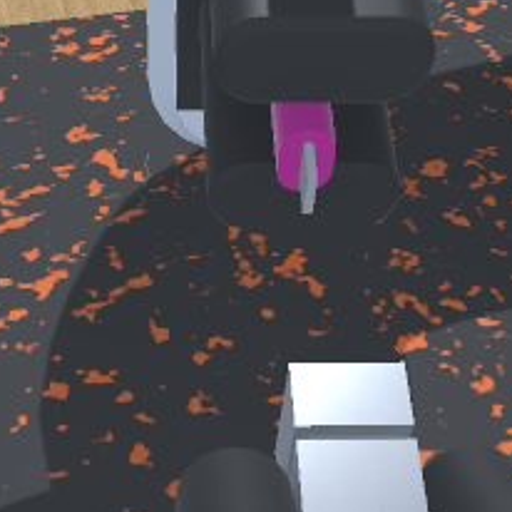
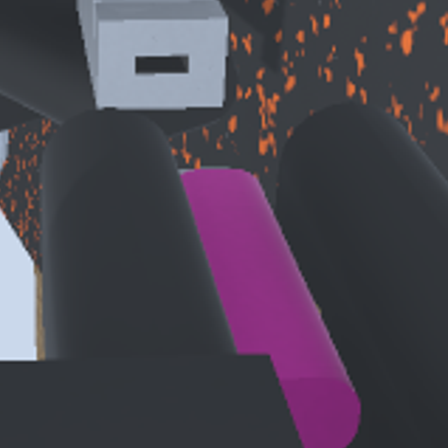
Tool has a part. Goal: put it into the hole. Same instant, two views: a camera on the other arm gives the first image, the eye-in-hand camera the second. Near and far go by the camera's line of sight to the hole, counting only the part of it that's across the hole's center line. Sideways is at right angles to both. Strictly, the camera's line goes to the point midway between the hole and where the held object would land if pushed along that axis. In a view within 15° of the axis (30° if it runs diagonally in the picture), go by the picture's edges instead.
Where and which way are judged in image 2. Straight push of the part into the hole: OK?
Yes. It's lined up and straight, so push it straight in.
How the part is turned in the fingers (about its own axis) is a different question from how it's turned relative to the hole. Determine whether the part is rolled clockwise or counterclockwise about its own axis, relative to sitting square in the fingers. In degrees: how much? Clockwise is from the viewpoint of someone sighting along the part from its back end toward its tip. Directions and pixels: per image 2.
0.0°
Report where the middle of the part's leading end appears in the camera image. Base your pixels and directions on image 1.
(310, 197)
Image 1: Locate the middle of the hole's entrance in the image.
(335, 409)
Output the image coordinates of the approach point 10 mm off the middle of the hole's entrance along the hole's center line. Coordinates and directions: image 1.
(325, 324)
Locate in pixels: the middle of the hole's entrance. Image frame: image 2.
(161, 64)
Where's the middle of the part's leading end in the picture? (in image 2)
(202, 173)
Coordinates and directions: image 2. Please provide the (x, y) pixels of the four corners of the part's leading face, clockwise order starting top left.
(174, 168), (230, 167), (229, 178), (174, 179)
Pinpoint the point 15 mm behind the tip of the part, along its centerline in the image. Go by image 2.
(234, 262)
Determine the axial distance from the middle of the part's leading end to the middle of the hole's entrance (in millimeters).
27.0
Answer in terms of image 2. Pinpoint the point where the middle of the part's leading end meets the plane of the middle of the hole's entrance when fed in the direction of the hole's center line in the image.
(162, 63)
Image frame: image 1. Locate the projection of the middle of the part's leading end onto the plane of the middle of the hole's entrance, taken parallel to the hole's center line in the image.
(333, 409)
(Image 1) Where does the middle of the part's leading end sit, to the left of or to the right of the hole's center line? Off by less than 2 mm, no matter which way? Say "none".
none
